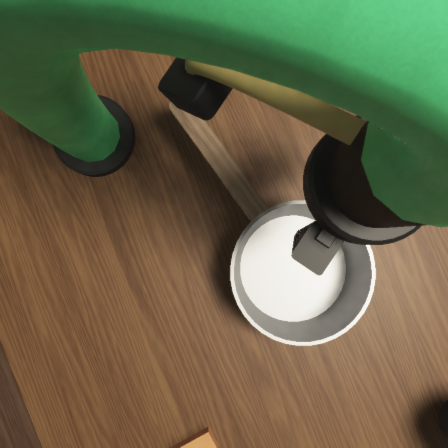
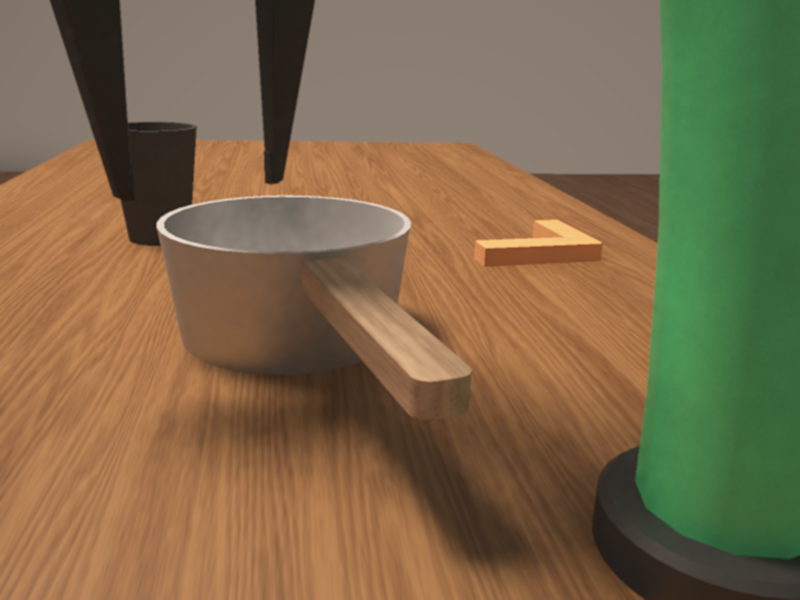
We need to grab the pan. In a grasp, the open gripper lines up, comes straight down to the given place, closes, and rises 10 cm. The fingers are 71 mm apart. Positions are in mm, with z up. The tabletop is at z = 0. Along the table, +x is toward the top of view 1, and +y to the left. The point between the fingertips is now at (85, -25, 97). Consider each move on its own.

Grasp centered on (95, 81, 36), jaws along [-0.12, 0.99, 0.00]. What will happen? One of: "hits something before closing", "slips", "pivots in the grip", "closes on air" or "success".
hits something before closing

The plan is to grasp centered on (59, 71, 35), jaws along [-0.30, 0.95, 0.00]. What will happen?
A finger hits the pan on the way in.
